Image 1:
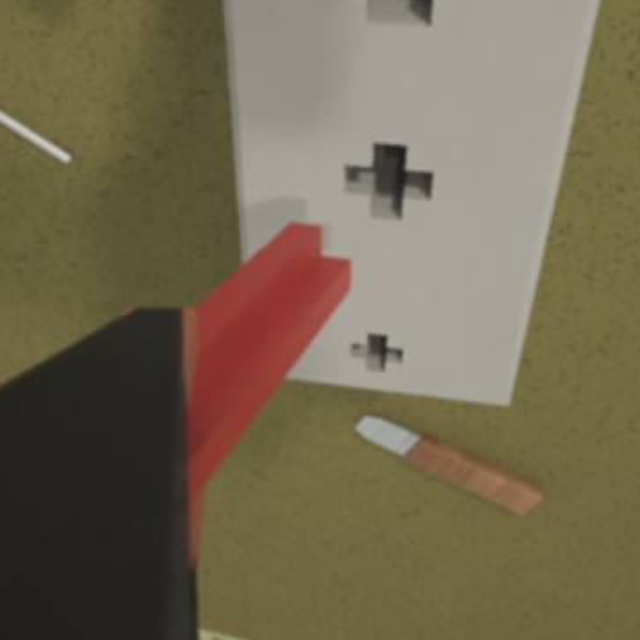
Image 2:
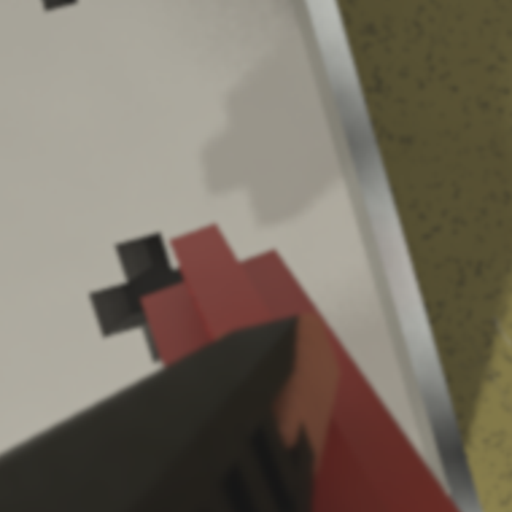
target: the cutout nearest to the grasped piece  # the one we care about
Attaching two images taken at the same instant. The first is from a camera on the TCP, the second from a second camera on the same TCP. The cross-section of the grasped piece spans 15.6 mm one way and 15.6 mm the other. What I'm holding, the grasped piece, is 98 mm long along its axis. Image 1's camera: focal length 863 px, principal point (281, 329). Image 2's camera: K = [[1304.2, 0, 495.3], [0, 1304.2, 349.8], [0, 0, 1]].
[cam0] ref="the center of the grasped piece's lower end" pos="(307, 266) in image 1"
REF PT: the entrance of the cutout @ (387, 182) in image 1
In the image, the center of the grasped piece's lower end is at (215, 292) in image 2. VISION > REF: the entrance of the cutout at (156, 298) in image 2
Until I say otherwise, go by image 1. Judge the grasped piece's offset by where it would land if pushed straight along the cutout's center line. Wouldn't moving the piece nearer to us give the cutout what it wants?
Yes
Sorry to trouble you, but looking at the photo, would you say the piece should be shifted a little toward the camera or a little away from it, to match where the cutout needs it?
toward
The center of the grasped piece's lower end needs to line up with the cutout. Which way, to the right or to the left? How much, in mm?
10.3 mm right
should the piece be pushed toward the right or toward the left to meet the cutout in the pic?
toward the right
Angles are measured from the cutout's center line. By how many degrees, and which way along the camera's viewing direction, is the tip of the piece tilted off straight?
14° away from the camera
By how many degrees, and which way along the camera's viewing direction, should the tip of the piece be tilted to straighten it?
14° toward the camera
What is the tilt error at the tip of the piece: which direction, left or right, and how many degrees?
Right, 12°
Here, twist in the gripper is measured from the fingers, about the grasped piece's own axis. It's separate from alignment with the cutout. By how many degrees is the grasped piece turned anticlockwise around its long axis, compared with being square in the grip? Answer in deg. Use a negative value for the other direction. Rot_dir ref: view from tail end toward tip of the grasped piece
0
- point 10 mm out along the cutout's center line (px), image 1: (381, 213)
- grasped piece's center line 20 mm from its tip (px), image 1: (262, 315)
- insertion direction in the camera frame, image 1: [0.19, -0.67, 0.72]
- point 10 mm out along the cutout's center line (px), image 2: (146, 307)
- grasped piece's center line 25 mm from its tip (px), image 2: (256, 372)
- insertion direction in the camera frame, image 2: [-0.12, -0.15, 0.98]
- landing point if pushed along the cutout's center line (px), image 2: (233, 271)
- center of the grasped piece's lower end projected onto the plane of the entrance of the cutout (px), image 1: (331, 181)
